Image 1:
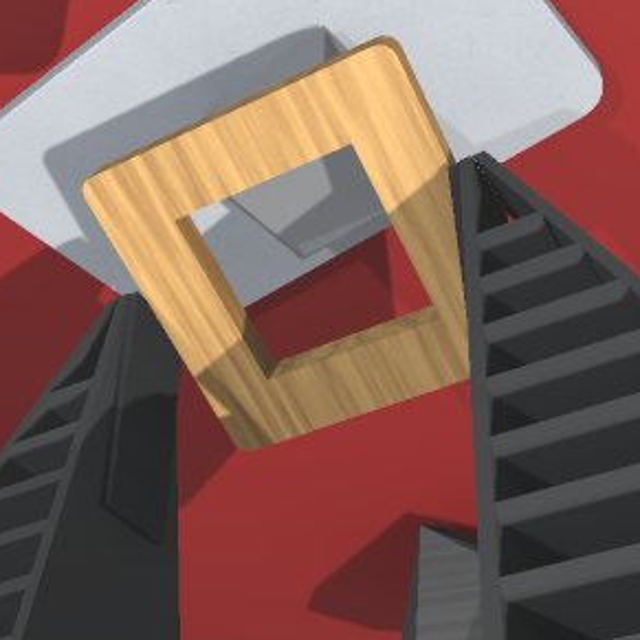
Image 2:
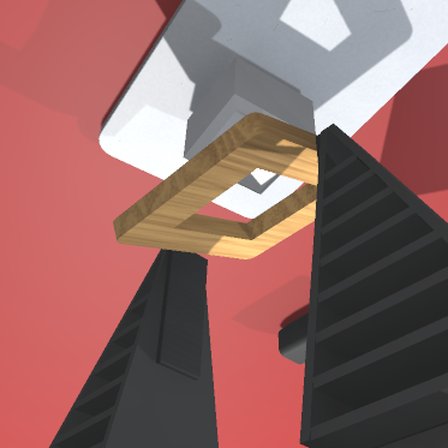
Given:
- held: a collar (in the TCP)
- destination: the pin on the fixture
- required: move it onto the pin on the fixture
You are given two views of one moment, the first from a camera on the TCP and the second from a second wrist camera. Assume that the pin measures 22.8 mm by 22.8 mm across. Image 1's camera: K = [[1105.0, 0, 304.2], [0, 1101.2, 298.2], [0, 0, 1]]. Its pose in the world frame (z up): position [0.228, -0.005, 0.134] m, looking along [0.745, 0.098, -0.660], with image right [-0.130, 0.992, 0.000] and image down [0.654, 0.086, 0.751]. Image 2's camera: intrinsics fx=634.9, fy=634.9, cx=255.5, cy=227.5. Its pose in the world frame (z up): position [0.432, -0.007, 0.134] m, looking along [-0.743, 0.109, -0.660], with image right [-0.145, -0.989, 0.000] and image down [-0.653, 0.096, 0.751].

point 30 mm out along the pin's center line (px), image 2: [247, 252]
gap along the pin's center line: 11.9 mm
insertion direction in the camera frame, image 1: [0.00, -0.75, 0.66]
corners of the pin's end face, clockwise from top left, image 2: [237, 109], [304, 146], [258, 192], [194, 161]
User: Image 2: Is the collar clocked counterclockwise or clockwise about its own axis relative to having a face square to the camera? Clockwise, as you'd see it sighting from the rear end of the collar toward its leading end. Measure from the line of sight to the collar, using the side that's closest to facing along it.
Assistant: counterclockwise
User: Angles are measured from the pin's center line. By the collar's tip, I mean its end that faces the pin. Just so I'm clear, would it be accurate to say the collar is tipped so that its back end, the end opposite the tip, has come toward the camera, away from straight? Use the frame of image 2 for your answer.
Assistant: No
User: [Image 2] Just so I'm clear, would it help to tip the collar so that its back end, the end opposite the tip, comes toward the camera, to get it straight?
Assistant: Yes
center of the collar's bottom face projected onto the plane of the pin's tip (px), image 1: [313, 191]
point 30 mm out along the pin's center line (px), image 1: [314, 362]
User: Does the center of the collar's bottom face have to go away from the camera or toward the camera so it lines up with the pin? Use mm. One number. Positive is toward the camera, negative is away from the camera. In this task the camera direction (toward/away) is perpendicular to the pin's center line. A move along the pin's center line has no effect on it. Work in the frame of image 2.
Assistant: 0.0
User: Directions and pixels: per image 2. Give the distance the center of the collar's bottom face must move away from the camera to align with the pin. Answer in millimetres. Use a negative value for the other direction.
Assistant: 0.0
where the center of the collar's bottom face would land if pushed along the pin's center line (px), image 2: [248, 153]
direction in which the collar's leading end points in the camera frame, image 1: [0.18, -0.45, 0.87]
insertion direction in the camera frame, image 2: [0.00, -0.75, 0.66]
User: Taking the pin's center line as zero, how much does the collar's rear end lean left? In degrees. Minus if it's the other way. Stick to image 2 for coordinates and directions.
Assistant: -16.2
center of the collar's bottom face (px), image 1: [313, 253]
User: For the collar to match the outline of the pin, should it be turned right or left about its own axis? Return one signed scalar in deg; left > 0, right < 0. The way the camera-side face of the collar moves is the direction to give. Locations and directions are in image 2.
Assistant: 10.3
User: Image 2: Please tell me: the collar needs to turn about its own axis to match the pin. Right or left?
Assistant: left
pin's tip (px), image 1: [313, 191]
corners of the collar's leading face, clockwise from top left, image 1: [89, 171], [393, 28], [539, 336], [248, 435]
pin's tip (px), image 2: [248, 153]
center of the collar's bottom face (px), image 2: [248, 189]
